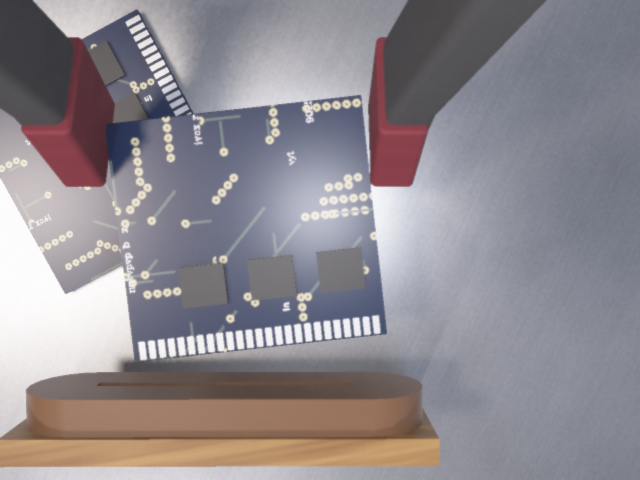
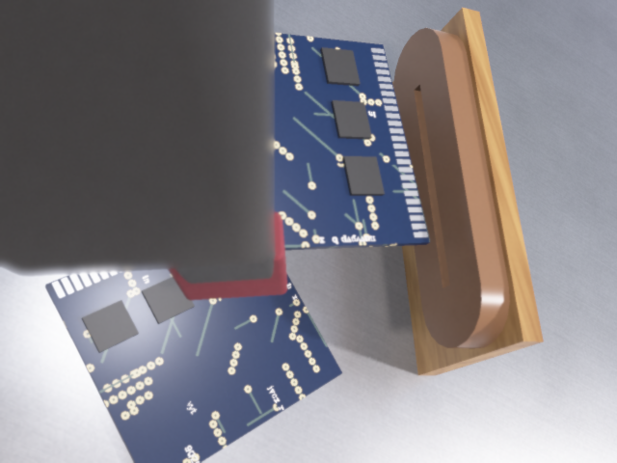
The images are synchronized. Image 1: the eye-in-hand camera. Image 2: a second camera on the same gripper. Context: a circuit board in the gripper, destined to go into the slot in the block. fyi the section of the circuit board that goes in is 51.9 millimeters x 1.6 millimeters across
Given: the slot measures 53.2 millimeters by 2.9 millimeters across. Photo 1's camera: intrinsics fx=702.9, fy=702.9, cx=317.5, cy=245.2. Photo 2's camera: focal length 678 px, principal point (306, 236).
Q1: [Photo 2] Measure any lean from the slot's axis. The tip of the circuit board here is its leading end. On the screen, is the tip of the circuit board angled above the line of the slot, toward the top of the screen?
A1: Yes
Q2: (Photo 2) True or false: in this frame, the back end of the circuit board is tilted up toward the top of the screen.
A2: False
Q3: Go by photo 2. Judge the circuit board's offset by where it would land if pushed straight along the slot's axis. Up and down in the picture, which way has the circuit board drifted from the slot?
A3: Up
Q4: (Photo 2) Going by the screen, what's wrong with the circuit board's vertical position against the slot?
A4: It's high
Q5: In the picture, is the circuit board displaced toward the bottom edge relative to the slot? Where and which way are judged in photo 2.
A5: No
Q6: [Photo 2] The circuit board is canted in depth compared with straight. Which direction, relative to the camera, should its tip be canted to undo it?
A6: Toward the camera
